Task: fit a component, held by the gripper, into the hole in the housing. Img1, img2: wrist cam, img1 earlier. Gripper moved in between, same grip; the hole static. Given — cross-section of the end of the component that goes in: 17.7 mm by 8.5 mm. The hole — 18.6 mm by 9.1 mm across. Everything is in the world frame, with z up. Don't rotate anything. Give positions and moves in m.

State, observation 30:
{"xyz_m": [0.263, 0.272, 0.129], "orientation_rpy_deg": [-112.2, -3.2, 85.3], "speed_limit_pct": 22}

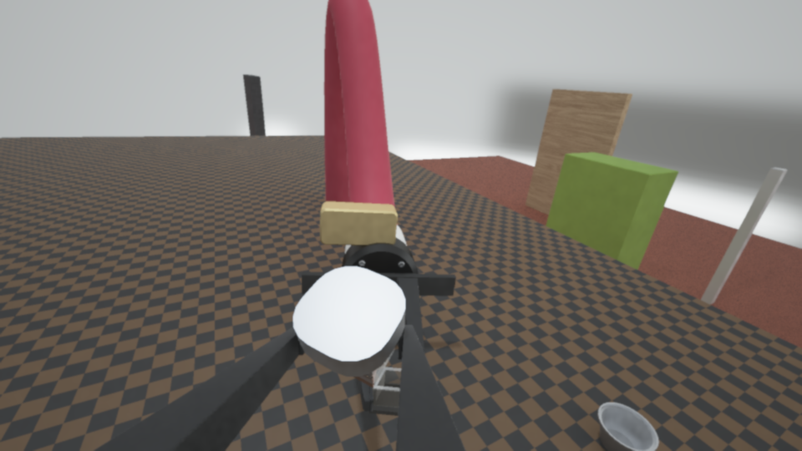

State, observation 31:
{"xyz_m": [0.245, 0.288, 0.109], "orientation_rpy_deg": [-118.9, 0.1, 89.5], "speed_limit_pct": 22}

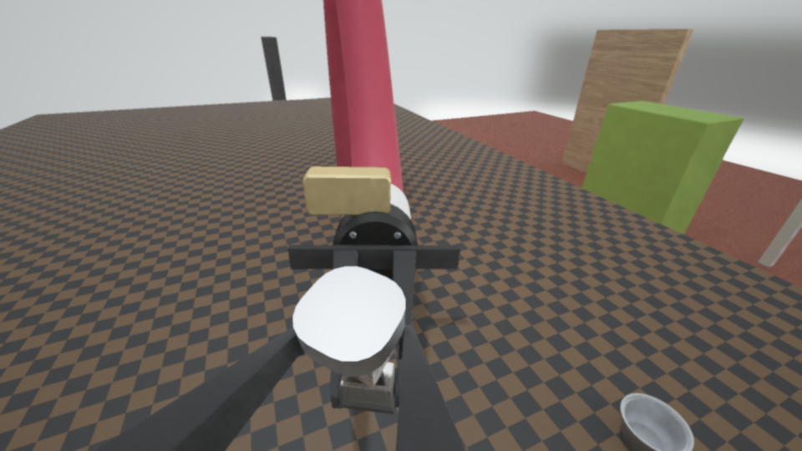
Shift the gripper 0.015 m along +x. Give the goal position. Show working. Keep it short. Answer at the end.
Now at [0.245, 0.288, 0.109]
Move by [0.015, 0.000, 0.000]
x: 0.245 + 0.015 = 0.260
y: 0.288 + 0.000 = 0.288
z: 0.109 + 0.000 = 0.109
So: [0.260, 0.288, 0.109]
